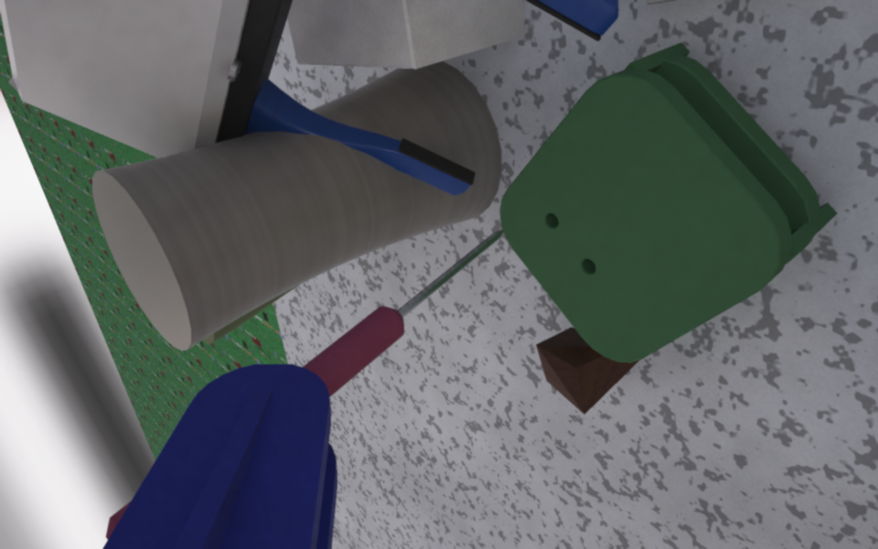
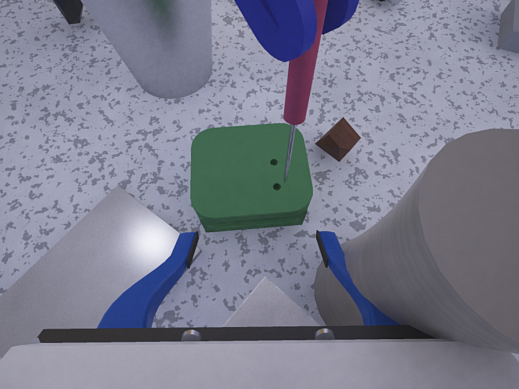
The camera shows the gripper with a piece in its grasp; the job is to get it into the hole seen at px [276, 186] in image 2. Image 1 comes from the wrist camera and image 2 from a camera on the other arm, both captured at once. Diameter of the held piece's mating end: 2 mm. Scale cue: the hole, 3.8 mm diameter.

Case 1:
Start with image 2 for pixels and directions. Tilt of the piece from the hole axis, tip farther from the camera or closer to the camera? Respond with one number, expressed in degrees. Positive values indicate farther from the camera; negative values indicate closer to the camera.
-8

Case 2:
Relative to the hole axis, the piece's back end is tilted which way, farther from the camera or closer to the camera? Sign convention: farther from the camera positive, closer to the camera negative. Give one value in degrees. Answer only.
8

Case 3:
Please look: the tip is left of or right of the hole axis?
Right

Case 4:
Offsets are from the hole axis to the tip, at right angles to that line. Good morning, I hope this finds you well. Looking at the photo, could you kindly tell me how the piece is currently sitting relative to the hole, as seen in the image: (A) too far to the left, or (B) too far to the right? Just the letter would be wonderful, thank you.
B

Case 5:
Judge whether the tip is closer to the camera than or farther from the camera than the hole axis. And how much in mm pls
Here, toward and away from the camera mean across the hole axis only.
Closer, 3.7 mm

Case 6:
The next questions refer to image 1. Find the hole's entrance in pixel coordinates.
(551, 221)

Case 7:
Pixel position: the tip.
(503, 229)

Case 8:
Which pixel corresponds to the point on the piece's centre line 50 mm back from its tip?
(351, 353)

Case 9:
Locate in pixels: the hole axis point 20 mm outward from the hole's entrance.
(496, 252)

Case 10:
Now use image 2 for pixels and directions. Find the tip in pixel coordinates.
(284, 183)

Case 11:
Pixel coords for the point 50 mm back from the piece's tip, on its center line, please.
(298, 89)

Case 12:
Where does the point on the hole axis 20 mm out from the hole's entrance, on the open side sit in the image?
(279, 165)

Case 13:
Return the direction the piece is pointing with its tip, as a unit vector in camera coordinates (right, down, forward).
[-0.01, 0.54, 0.84]

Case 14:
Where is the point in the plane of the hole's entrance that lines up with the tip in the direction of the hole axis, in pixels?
(282, 194)

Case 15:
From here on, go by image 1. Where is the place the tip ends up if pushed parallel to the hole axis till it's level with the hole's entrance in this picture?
(535, 212)
